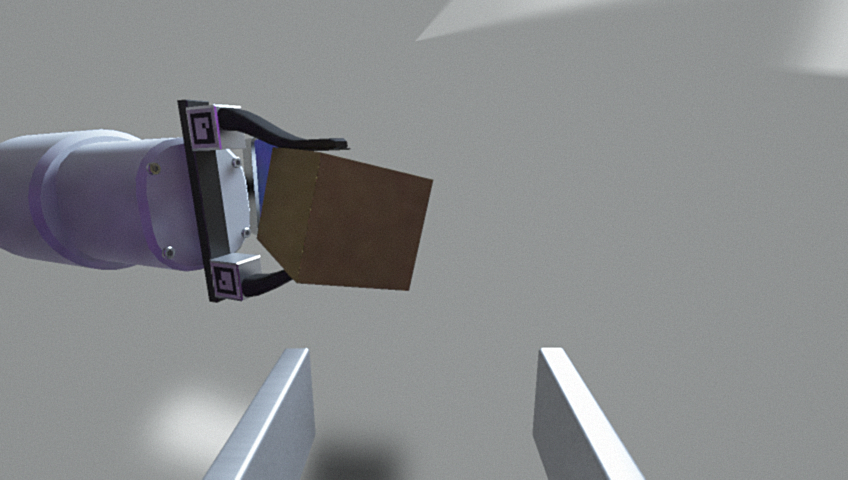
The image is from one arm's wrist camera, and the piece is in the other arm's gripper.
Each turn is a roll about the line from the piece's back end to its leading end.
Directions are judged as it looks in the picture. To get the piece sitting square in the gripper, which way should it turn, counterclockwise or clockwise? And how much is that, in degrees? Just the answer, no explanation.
16 degrees counterclockwise
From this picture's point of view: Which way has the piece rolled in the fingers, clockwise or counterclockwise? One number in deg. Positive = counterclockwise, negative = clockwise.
-16
